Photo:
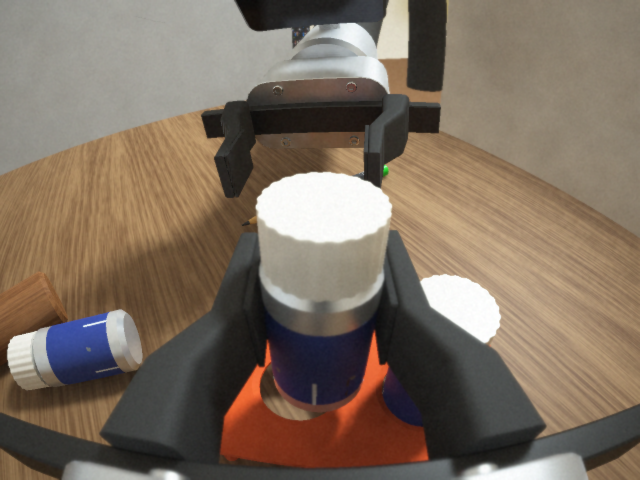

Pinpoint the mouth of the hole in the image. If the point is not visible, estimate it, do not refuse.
[300, 381]
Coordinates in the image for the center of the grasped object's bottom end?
[318, 376]
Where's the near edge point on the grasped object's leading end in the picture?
[321, 408]
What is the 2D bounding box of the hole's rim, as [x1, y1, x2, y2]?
[258, 348, 342, 418]
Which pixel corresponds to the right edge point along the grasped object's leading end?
[354, 373]
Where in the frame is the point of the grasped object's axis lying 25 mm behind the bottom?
[320, 315]
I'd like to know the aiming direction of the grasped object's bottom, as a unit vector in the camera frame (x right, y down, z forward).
[-0.02, 0.80, 0.59]
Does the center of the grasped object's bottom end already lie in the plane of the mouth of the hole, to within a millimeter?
No
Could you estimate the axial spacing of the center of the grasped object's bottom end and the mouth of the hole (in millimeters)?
10.1
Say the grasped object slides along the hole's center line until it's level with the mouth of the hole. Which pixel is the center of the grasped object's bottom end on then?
[319, 394]
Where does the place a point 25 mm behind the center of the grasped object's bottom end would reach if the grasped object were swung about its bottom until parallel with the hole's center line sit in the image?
[316, 315]
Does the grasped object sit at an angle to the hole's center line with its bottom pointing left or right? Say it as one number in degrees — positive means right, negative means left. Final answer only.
-2
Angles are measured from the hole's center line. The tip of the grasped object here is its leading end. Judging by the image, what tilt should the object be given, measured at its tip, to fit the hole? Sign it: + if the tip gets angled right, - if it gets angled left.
2°
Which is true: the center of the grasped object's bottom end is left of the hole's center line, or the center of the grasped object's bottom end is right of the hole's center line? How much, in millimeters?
5.2 mm right
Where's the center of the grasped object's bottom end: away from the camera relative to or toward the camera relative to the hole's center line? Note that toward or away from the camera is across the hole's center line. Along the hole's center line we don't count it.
Toward
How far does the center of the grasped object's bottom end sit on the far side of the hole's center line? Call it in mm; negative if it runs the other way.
-4.9
